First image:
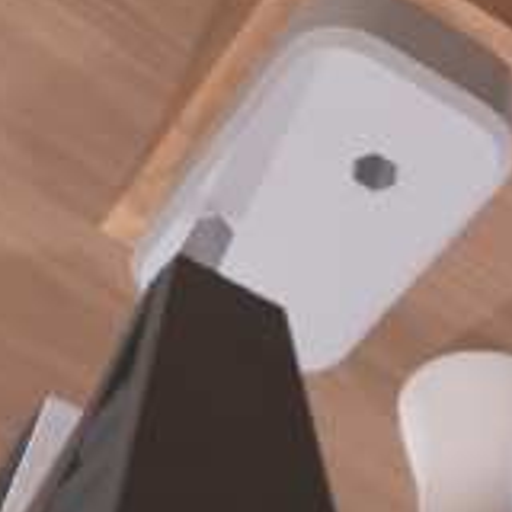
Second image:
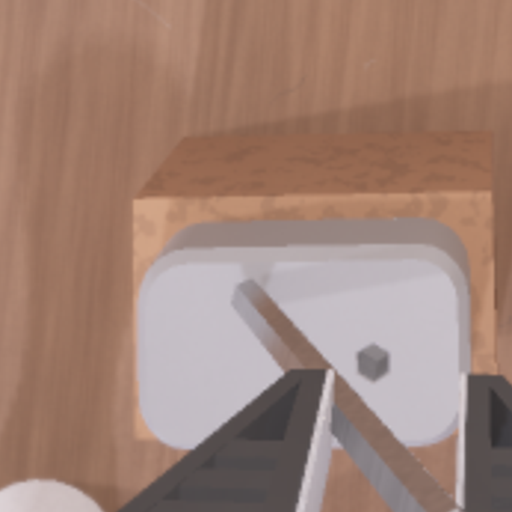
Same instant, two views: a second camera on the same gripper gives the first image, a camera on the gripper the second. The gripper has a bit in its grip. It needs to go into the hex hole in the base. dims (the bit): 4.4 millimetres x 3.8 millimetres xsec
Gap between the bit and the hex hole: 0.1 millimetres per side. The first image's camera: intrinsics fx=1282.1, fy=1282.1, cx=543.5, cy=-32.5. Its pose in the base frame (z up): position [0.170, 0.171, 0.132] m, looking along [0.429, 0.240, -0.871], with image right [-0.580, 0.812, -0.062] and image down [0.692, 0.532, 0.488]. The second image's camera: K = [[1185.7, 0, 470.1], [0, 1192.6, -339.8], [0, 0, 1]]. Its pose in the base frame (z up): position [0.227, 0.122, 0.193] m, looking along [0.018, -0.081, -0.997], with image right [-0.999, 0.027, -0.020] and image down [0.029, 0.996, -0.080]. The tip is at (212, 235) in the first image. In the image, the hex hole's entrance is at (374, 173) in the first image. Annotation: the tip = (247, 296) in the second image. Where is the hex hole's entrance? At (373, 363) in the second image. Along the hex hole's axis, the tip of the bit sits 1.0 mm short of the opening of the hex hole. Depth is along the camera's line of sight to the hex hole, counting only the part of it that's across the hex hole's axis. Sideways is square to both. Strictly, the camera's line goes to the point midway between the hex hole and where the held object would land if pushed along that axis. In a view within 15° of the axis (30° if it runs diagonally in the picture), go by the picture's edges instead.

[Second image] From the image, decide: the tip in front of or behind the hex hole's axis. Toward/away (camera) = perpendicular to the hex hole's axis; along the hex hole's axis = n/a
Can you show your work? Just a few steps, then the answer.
The second image: tip at (247, 296), hex hole at (373, 363)
The first image: tip at (212, 235), hex hole at (374, 173)
Let g be the gap along the axis, d the offset away from the second image's camera, and s the offset to the right in the second image
s ≈ -17.8 mm
In the second image it looks -4.1 mm out along the axis: 0.44 g + 0.89 d + 0.1 s = -4.1
In the first image it looks 9.8 mm out along the axis: 0.64 g + 0.48 d - 0.6 s = 9.8
Solving: g = 0.9 mm, d = -3.1 mm
Answer: In front
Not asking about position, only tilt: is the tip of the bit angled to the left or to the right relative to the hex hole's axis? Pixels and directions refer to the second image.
Left
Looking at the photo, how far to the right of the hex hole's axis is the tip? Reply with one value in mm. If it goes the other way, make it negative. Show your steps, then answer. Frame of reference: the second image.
Tip at (247, 296), hex hole at (373, 363)
Gap along the axis ≈ 1.0 mm
Pushed straight in, it lands at (248, 292)
Its miss has a component of 140.2 px to the left
Scale that way ≈ 7.89 px/mm
Offset = 140.2 / 7.89 = 17.8 mm
Answer: -17.8
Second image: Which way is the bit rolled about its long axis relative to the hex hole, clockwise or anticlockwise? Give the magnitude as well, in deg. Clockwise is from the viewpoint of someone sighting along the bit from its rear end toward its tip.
Clockwise, 18°
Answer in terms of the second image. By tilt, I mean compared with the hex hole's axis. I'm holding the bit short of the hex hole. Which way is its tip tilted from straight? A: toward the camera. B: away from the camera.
B
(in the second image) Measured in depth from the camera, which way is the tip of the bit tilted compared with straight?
Away from the camera
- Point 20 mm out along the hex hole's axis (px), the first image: (331, 327)
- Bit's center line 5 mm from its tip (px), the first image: (204, 250)
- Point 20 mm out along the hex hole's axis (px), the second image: (354, 455)
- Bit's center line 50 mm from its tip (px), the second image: (381, 455)
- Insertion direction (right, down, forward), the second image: [0.02, 0.08, 1.00]
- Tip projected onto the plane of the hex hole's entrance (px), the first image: (215, 228)
